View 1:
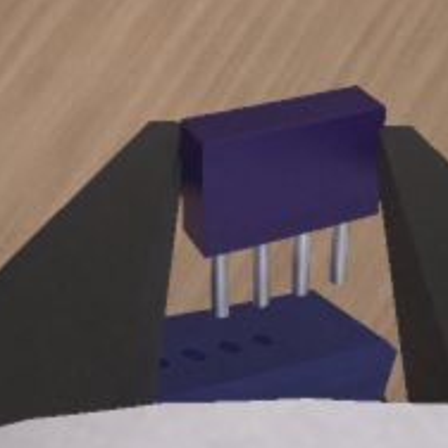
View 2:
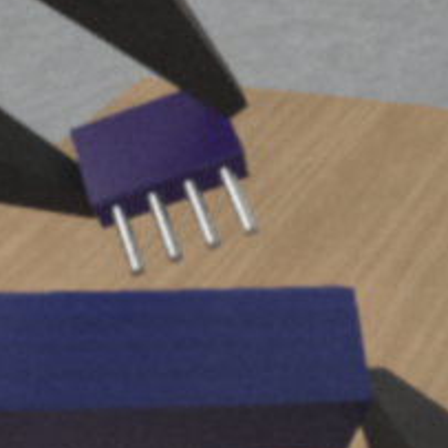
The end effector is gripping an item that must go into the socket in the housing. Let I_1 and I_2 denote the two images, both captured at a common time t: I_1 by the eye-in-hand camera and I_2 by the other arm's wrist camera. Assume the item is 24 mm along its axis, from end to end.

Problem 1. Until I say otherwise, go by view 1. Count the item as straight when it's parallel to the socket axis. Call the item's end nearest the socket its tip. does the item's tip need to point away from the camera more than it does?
no
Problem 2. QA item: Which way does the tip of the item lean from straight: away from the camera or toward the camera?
The tip leans 10° away from the camera.
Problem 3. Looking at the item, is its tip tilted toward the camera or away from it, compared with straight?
away
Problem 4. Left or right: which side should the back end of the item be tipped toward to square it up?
Right
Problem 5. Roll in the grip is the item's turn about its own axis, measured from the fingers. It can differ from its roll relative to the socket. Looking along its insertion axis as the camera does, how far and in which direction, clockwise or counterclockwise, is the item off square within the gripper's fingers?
It's 27° counterclockwise off square in the fingers.
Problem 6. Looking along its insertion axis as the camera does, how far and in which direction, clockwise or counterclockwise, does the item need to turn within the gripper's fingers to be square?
It needs to turn 27° clockwise in the fingers.
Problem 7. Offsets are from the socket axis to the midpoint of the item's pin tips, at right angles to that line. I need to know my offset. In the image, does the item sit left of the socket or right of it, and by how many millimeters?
Right of it, 6.3 mm
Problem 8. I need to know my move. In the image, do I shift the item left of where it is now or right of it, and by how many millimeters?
Left of it, 6.3 mm
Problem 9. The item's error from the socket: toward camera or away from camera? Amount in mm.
Away from camera, 2.4 mm.
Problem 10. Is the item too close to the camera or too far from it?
Too far
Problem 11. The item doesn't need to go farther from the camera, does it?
No, it doesn't.
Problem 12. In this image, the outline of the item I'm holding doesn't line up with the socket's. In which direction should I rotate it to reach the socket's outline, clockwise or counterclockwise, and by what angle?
Counterclockwise, 12°.
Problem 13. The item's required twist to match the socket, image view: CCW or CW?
CCW
